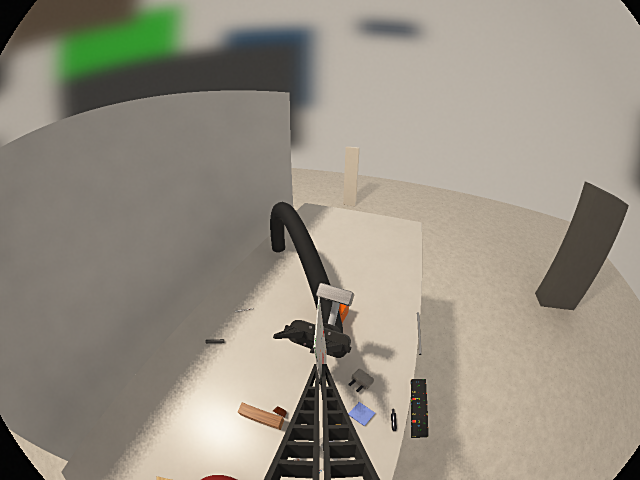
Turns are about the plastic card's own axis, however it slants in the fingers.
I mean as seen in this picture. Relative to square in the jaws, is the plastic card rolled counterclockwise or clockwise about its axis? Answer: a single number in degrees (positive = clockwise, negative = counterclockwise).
-6.9
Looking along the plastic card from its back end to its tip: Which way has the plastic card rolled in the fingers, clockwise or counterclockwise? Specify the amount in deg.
6.9° counterclockwise
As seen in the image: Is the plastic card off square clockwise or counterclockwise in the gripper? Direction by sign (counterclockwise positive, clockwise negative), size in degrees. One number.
6.9
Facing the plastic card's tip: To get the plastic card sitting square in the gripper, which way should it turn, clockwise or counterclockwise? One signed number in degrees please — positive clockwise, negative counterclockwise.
-6.9
